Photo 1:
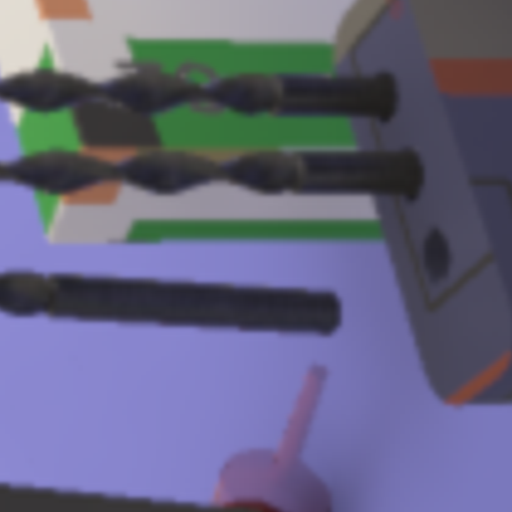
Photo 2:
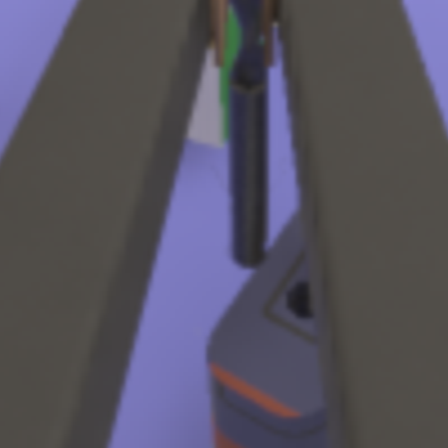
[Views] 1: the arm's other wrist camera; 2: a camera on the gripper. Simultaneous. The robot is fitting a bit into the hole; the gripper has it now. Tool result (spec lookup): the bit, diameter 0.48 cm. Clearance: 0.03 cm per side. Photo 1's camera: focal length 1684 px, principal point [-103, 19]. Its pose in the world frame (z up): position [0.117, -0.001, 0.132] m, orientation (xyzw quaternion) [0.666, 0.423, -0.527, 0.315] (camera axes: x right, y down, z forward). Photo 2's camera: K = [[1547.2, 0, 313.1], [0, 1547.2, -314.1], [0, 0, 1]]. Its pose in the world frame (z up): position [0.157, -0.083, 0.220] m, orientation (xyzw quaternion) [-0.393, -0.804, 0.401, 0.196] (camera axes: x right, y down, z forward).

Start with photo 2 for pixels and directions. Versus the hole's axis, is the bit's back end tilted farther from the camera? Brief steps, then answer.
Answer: If it were straight, the bit would be seen about 33° from end-on
It's seen about 38° from end-on
Its back end leans 38 - 33 = 5° farther from the camera, so its leading end points closer to the camera
=> Yes
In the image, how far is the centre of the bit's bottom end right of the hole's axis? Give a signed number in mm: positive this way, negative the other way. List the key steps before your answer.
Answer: Leading end at [248, 255], hole at [305, 298]
Gap along the axis ≈ 9.7 mm
Pushed straight in, it lands at [250, 297]
Its miss has a component of 55.0 px left
Scale that way ≈ 7.58 px/mm
Offset = 55.0 / 7.58 = 7.3 mm
=> -7.3
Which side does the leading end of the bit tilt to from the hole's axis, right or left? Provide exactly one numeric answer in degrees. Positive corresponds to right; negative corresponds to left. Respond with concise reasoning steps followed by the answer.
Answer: Leading end at [248, 255]
30 mm back along its center line: [248, 87]
If it were straight, that would be at [242, 107]
The difference has a component of 6.3 px right
At about 8.52 px/mm, that's 6.3 / 8.52 = 0.7 mm
Its back end leans asin(0.7 / 30) = 1° that way, so its leading end points left
=> -1
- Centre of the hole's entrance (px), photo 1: [433, 255]
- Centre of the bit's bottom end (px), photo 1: [334, 313]
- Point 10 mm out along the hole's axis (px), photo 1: [348, 256]
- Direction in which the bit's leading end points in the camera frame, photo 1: [0.98, 0.09, 0.16]
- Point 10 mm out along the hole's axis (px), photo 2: [305, 254]
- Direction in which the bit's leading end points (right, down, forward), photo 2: [-0.02, 0.85, 0.52]
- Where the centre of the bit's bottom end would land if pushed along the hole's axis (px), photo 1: [415, 311]
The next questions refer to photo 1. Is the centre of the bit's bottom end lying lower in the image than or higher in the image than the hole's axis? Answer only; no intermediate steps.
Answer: Lower
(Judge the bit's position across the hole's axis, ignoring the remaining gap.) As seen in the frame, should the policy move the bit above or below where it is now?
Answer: Above
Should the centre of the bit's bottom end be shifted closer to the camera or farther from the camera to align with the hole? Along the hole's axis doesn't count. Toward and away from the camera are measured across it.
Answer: Closer
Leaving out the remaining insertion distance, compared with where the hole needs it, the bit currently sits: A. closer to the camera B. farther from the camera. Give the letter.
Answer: B
